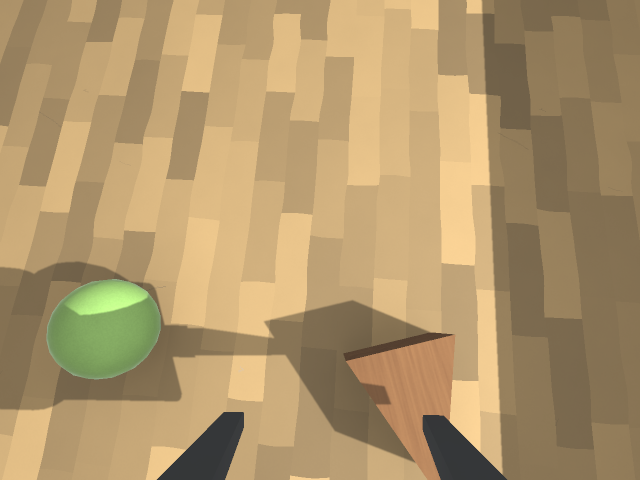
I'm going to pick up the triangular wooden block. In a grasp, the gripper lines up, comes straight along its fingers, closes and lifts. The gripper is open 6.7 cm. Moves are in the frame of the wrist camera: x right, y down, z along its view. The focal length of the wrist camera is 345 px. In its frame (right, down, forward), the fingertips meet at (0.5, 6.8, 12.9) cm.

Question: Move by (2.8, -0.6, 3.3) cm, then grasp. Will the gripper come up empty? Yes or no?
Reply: No

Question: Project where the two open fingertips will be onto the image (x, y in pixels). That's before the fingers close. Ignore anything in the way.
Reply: (317, 370) and (460, 371)

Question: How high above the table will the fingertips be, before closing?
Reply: 2.2 cm
